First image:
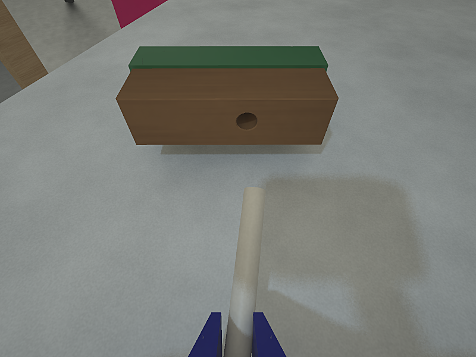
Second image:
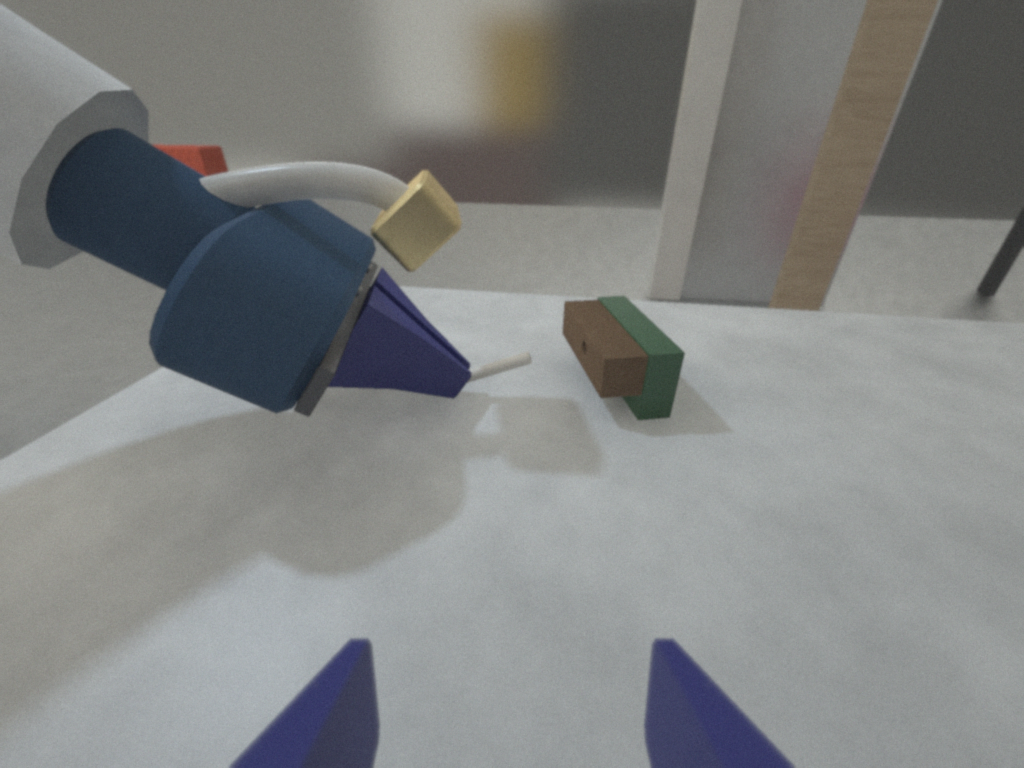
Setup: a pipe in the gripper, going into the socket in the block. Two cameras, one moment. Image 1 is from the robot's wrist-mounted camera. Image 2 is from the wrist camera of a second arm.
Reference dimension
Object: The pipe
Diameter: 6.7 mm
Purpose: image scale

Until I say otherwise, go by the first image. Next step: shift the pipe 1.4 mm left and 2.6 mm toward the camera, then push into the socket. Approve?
No. Tilt the pipe's tail end 9° right and 19° toward the camera, pivoting on its leading end. Then make that move, and push it straight in.
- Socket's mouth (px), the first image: (246, 122)
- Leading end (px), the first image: (254, 190)
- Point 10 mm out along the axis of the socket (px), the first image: (247, 140)
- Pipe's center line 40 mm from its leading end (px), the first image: (238, 345)
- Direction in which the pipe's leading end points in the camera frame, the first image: [0.13, -0.93, 0.34]
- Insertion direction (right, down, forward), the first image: [0.00, -0.77, 0.63]
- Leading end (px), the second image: (530, 357)
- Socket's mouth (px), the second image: (583, 348)
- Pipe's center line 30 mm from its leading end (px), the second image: (477, 373)
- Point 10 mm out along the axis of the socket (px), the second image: (565, 349)
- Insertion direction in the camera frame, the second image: [0.99, -0.07, 0.13]
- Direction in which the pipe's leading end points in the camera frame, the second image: [0.95, -0.28, -0.16]
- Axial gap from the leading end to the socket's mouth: 29.6 mm
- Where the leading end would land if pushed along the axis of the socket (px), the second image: (584, 353)
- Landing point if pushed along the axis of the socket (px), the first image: (251, 127)
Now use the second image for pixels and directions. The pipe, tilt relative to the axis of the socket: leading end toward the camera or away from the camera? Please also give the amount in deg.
Toward, 16°
